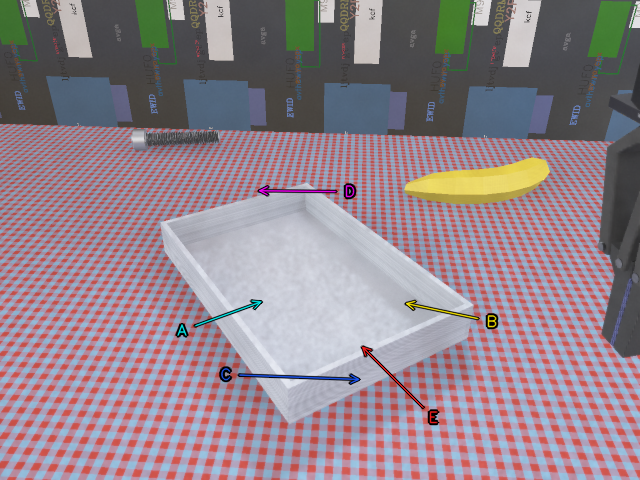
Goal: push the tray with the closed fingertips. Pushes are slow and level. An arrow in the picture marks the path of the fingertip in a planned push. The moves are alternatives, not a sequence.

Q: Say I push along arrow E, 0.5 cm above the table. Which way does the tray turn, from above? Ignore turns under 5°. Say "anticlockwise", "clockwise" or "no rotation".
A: no rotation

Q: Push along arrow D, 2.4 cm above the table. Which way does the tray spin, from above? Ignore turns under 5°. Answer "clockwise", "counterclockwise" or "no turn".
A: counterclockwise

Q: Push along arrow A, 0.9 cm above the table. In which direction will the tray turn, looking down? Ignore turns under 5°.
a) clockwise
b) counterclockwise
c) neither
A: c
